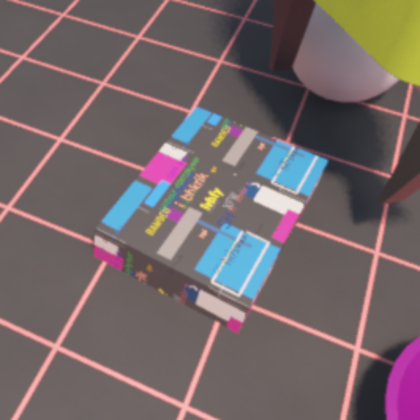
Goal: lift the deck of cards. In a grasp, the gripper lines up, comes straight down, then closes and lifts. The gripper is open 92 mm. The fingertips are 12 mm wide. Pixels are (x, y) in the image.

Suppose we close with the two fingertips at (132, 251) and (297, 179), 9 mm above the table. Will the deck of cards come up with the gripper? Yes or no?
No
